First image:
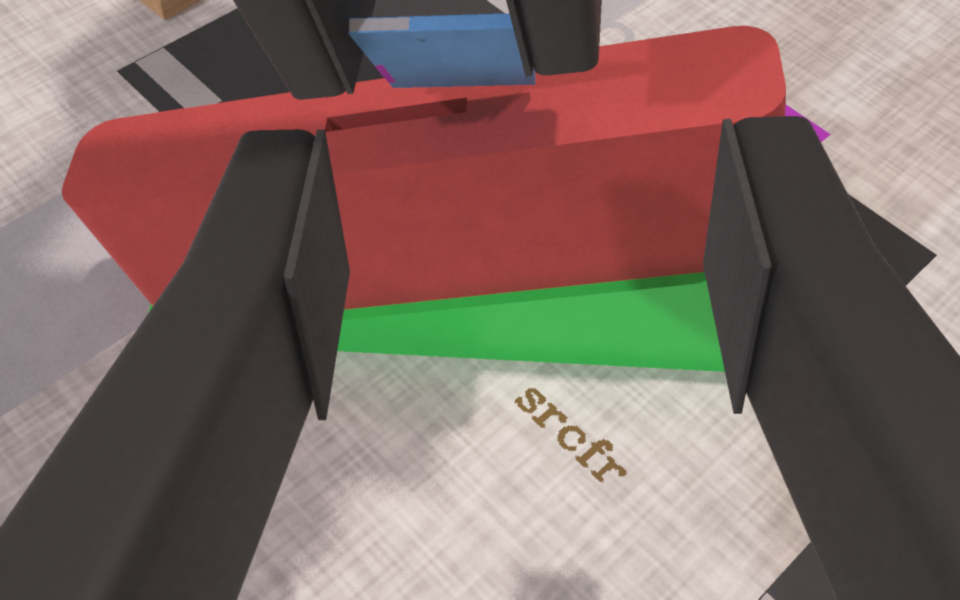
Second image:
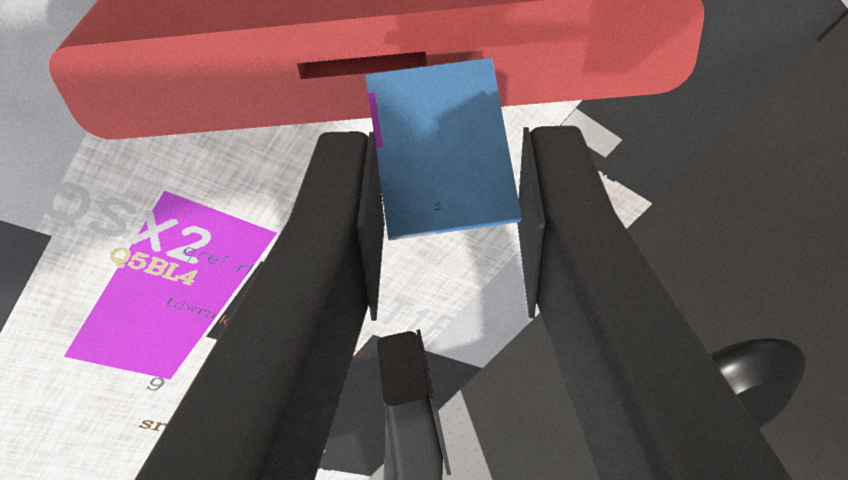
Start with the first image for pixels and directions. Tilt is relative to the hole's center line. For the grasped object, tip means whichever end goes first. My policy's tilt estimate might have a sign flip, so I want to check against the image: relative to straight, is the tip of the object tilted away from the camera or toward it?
The tip is tilted away from the camera.
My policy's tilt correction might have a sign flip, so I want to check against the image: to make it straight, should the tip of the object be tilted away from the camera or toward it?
The tip should be tilted toward the camera.
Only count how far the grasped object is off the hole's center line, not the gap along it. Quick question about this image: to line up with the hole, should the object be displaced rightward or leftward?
It should be displaced leftward.
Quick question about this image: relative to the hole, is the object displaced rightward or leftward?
It's displaced rightward.
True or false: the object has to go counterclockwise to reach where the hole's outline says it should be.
True.
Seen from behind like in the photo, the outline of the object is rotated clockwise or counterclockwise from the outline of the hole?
clockwise
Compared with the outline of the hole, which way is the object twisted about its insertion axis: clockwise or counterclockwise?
It's twisted clockwise.
